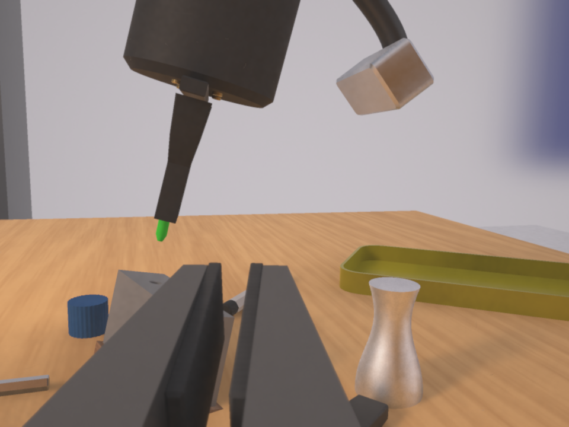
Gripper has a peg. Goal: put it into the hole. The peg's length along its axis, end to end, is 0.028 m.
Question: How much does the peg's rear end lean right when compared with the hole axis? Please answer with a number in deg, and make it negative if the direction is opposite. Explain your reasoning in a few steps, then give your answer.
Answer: Leading end at (159, 241)
10 mm back along its center line: (163, 222)
If it were straight, that would be at (163, 222)
The difference has a component of 0.1 px right
At about 1.98 px/mm, that's 0.1 / 1.98 = 0.1 mm
Its rear end leans asin(0.1 / 10) = 1° that way, so its leading end points left
=> +1
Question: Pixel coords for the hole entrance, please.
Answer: (155, 282)
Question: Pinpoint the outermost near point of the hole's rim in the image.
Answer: (155, 283)
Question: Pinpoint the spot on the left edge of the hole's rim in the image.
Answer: (149, 281)
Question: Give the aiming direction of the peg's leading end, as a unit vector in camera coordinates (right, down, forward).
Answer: [-0.21, 0.98, 0.02]
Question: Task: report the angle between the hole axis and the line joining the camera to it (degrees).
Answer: 79°
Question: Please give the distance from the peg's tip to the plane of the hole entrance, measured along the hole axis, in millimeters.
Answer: 21.5 mm
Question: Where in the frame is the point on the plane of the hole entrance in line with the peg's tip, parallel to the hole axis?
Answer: (151, 281)
